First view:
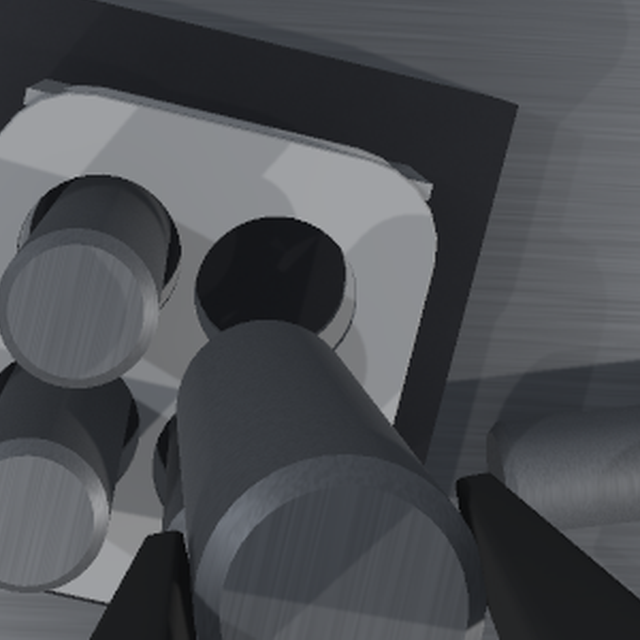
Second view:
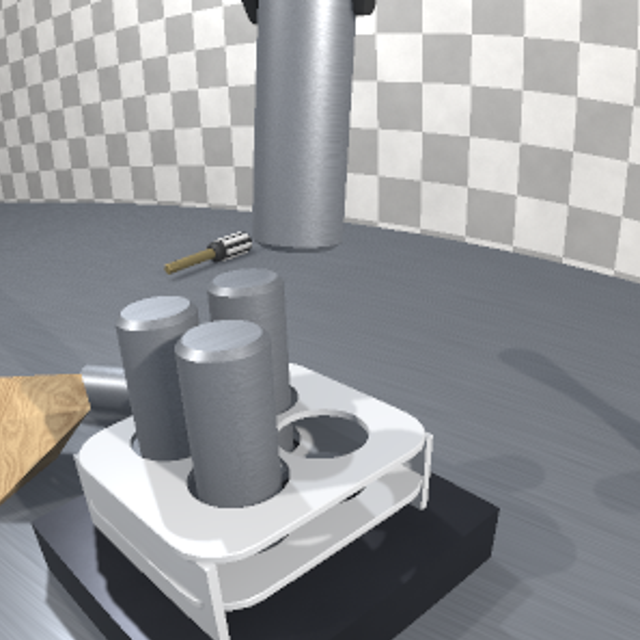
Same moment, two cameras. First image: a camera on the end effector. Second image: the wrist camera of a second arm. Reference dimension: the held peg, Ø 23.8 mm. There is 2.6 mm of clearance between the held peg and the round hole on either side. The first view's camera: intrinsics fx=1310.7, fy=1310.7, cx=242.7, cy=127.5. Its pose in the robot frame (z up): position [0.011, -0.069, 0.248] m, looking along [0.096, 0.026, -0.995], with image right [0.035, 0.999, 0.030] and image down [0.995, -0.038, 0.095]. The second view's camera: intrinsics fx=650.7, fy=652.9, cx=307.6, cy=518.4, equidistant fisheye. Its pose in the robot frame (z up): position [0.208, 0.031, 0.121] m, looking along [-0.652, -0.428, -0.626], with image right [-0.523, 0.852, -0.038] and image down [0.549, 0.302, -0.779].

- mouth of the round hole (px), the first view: (275, 296)
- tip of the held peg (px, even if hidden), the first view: (264, 405)
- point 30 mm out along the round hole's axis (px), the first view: (285, 339)
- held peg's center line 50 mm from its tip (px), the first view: (310, 522)
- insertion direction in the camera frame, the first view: [-0.03, -0.09, 1.00]
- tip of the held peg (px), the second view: (297, 245)
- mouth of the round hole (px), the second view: (321, 432)
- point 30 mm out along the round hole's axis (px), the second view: (318, 341)
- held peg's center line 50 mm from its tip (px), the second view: (305, 58)
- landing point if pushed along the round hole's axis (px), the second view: (305, 431)
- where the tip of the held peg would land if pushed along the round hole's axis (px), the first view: (249, 306)
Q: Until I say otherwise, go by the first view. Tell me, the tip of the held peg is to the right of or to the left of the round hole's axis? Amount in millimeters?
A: left, 4.6 mm
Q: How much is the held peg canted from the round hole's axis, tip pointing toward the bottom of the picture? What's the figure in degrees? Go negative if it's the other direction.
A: 5
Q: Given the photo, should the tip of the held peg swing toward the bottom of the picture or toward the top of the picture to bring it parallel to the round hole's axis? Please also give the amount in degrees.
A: up, 5°
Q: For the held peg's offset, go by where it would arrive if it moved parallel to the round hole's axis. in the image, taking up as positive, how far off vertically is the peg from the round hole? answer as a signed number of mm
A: -1.7 mm
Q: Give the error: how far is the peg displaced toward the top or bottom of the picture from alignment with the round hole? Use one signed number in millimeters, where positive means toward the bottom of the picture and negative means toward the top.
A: +1.7 mm
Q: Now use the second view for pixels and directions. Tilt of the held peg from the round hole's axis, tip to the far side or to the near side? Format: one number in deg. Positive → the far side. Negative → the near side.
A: -3
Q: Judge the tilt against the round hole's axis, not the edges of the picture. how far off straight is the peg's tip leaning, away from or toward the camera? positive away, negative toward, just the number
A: -3°
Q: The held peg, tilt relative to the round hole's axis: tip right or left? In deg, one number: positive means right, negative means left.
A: -5
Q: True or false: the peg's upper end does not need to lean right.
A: true
